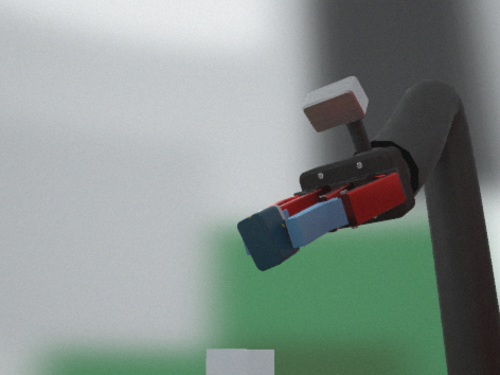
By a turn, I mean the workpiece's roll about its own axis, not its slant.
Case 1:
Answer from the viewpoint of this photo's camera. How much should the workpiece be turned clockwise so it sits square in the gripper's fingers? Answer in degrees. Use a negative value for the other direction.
12
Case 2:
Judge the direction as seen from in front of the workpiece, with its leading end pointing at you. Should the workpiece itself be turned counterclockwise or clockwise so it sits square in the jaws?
clockwise
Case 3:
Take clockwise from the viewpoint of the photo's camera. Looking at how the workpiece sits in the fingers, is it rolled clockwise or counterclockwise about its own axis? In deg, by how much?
counterclockwise, 12 deg
